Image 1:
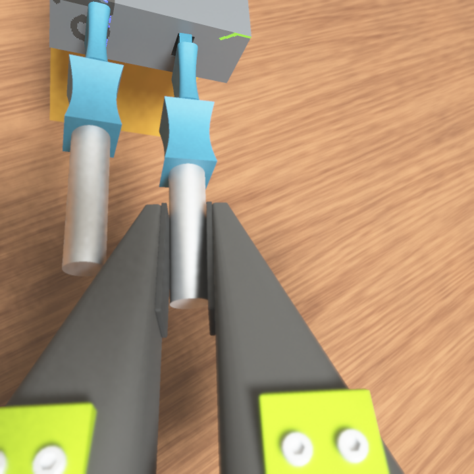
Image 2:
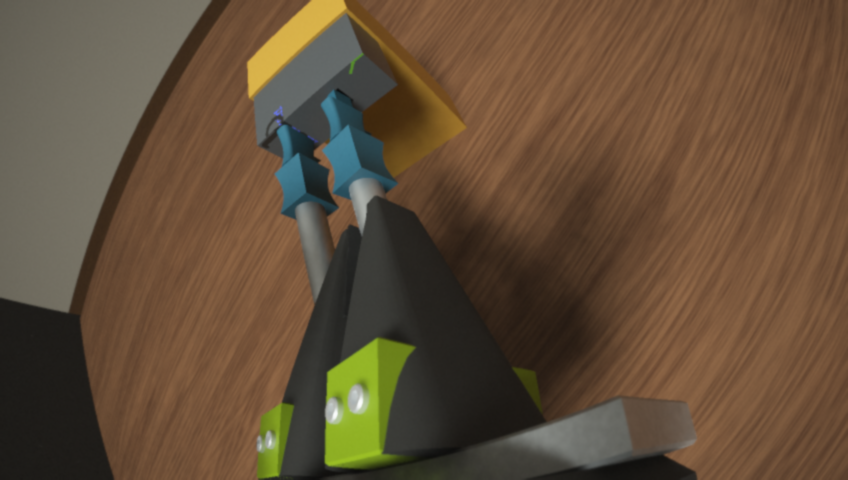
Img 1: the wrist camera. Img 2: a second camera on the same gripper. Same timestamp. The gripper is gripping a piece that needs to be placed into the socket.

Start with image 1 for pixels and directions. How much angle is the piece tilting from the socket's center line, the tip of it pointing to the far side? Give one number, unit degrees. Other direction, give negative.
0
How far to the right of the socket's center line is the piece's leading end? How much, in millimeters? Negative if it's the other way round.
0.4
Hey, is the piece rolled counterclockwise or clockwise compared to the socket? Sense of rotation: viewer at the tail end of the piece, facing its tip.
counterclockwise
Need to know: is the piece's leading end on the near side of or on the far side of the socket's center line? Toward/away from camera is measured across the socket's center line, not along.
near side
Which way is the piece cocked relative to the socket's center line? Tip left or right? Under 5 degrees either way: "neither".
neither
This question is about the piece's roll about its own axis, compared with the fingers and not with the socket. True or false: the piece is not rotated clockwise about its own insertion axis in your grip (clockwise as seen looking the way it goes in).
False
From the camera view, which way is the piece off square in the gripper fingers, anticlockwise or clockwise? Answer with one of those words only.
clockwise
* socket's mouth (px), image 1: (182, 46)
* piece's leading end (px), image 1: (183, 43)
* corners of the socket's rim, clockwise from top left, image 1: (178, 33), (194, 37), (185, 58), (171, 55)
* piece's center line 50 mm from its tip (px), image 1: (187, 199)
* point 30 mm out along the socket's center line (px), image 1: (185, 134)
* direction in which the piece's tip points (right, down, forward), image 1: [-0.06, -0.94, 0.35]
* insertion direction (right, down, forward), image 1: [-0.07, -0.94, 0.35]
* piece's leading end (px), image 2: (338, 96)
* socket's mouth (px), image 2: (341, 98)
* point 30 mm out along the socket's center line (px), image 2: (359, 157)
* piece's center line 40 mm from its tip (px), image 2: (363, 180)
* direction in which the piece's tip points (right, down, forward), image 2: [-0.31, -0.84, 0.44]
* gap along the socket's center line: 0.2 mm
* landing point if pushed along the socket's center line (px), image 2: (338, 96)
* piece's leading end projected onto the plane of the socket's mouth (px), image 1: (183, 42)
